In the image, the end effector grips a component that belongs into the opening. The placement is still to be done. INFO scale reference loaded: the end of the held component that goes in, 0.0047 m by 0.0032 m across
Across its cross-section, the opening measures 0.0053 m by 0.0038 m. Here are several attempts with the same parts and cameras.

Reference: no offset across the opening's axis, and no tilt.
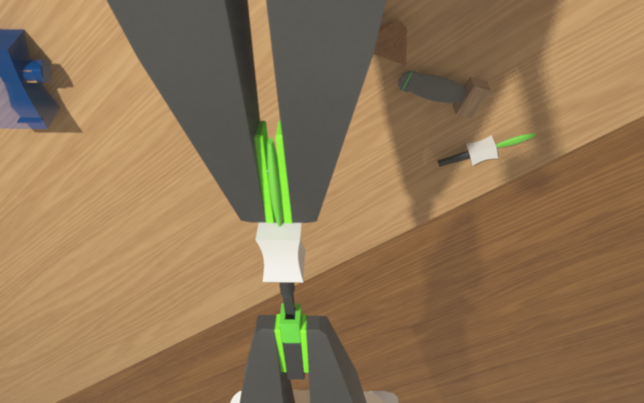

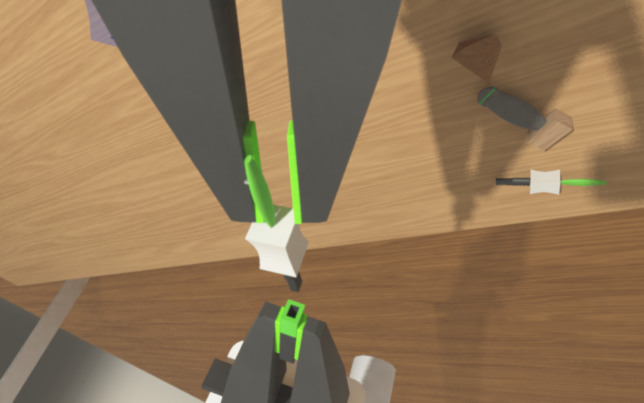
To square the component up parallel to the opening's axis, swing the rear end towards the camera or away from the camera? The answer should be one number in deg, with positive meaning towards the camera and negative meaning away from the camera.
-4.9
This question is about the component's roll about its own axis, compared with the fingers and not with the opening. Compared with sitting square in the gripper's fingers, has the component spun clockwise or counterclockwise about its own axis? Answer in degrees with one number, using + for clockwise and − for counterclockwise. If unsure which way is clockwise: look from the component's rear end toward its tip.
15.3
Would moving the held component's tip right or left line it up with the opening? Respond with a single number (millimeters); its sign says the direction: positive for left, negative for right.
0.7
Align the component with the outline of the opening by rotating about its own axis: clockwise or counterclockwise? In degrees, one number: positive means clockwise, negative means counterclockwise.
1.5
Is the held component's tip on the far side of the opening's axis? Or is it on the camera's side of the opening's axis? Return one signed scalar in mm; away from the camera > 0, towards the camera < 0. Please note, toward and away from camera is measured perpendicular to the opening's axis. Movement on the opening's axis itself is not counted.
3.1
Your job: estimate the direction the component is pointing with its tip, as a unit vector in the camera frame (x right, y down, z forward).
[0.12, 0.57, 0.81]

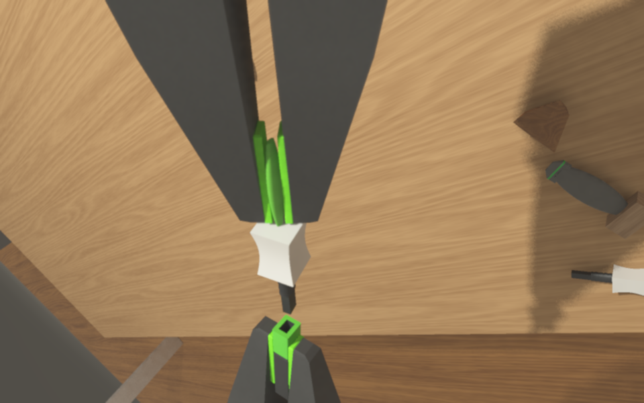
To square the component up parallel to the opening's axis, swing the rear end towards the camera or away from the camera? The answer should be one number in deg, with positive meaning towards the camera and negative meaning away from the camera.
-4.9
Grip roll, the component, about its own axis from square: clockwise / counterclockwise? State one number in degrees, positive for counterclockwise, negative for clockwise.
-21.8
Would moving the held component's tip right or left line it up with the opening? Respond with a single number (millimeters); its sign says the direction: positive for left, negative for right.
1.2
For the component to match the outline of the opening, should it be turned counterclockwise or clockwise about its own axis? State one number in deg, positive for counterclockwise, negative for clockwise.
-9.3
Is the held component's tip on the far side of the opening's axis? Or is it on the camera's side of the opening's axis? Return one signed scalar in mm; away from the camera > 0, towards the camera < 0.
0.6
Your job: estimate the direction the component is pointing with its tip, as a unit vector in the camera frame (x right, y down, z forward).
[0.02, 0.73, 0.68]

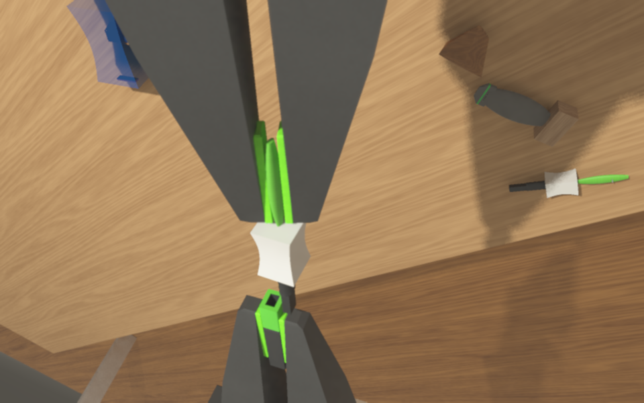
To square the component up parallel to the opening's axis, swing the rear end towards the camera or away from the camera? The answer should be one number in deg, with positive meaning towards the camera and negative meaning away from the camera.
0.0
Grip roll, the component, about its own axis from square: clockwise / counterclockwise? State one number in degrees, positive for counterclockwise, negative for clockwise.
-20.5
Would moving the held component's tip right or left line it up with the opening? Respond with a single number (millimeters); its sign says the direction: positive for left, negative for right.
5.8
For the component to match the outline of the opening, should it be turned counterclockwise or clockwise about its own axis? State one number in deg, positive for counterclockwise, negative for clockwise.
3.7
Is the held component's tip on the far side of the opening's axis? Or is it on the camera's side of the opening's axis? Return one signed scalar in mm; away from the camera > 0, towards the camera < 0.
-4.9
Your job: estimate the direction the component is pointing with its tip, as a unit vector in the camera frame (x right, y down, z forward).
[0.02, 0.73, 0.68]

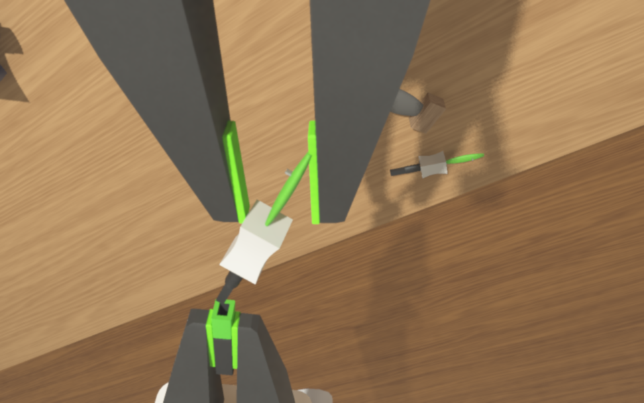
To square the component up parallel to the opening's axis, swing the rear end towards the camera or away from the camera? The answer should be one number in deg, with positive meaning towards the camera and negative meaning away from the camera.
-5.3
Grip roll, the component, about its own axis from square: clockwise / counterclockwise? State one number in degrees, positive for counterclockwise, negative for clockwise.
-13.5
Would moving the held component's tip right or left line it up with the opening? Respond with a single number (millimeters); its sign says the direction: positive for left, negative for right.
-0.3
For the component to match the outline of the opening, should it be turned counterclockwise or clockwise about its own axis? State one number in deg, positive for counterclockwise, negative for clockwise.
13.3
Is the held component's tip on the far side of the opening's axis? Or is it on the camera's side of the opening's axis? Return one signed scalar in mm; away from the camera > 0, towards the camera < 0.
0.1
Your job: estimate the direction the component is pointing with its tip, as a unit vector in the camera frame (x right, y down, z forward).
[-0.45, 0.64, 0.63]

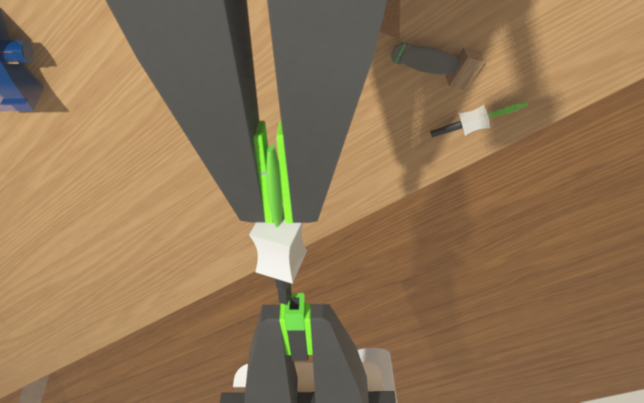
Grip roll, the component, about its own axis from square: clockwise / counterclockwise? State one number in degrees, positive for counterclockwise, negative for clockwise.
-17.3
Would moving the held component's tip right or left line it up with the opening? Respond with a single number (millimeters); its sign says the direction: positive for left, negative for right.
-3.1
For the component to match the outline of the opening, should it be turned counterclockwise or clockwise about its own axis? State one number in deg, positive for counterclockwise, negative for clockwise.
19.2
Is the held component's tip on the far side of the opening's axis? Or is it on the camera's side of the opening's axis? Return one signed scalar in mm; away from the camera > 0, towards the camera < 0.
-0.3
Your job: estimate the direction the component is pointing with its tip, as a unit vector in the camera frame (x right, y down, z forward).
[-0.01, 0.67, 0.74]

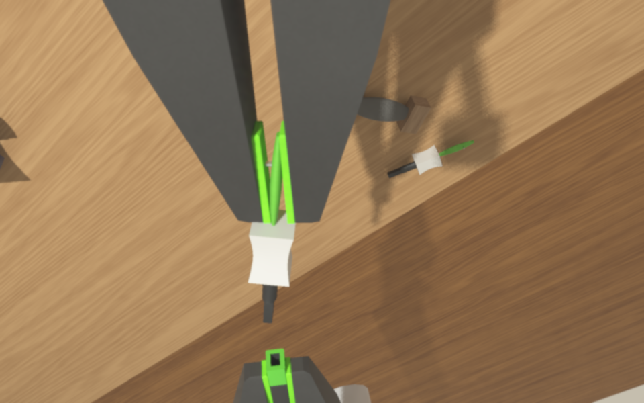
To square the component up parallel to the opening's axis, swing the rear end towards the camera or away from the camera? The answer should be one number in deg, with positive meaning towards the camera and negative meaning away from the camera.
5.3
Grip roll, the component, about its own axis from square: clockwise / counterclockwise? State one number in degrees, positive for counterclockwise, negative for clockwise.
0.5
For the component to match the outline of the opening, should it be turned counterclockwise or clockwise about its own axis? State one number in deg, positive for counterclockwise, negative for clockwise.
8.5
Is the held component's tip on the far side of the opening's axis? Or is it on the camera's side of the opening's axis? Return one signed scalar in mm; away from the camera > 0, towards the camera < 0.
1.3
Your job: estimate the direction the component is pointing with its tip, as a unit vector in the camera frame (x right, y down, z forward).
[-0.11, 0.79, 0.60]

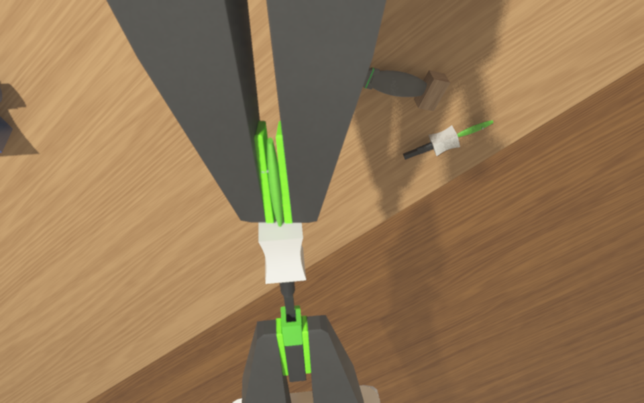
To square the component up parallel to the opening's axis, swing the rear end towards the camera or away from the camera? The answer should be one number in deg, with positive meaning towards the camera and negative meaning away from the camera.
0.0
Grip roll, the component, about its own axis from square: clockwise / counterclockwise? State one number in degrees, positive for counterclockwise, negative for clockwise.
7.4
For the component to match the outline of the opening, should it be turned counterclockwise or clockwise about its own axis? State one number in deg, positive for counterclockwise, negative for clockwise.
0.0
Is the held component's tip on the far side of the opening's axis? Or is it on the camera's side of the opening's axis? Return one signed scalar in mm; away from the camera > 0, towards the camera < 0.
0.3
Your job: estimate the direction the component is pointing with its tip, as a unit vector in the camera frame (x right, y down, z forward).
[0.02, 0.73, 0.68]
